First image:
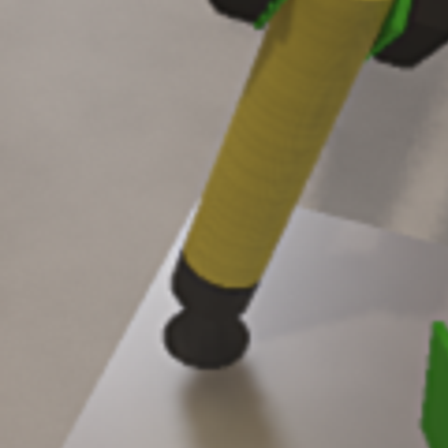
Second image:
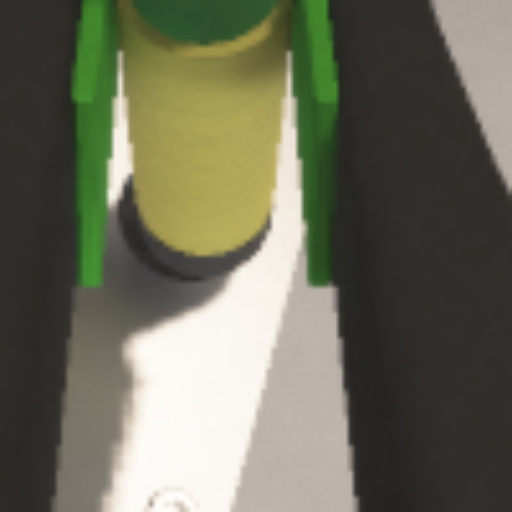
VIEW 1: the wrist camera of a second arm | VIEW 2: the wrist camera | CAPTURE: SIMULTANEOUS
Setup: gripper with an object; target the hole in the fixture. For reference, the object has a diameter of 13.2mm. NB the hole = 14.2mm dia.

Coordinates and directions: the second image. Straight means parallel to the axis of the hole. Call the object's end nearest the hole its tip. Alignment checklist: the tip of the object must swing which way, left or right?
left
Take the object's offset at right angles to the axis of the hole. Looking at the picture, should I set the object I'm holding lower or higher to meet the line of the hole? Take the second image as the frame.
higher
